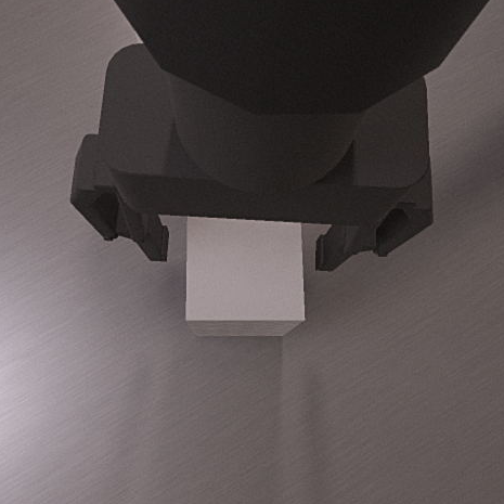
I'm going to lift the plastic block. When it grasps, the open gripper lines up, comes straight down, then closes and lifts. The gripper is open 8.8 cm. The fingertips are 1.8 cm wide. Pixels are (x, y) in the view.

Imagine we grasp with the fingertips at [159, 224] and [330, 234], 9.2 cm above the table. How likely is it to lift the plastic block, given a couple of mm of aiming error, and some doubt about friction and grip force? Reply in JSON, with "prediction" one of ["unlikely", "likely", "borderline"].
{"prediction": "borderline"}
